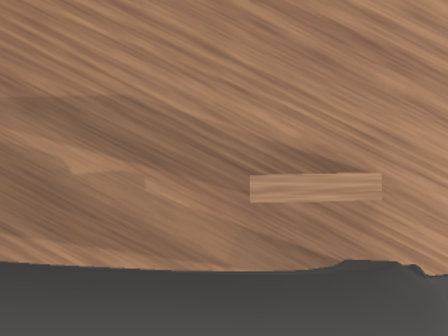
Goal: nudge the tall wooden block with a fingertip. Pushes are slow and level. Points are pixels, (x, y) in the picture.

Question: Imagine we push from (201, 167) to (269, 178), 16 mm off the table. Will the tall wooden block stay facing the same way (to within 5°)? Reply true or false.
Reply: true
